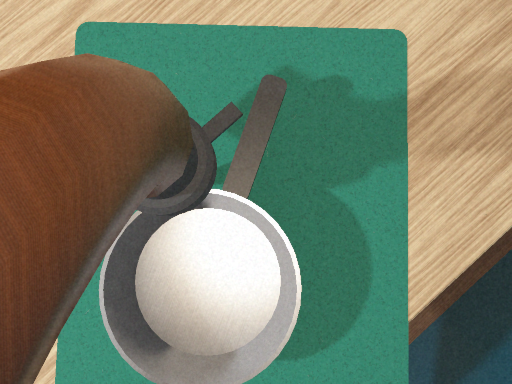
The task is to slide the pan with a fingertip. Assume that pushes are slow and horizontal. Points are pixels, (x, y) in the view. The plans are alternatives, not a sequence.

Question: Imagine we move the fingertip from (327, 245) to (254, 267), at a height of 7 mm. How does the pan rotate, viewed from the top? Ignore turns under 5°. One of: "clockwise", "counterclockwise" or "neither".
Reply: neither

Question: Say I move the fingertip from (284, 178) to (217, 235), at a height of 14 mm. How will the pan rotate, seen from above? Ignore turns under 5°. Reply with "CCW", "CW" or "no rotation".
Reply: CCW

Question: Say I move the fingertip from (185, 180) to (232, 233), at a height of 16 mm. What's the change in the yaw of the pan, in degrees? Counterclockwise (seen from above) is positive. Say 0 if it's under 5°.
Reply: -17

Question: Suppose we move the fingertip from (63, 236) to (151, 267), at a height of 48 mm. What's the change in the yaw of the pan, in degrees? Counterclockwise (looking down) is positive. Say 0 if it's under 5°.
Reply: 0

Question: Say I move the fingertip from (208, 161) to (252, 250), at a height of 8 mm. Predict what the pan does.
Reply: It slides, and turns clockwise by about 25° (seen from above).
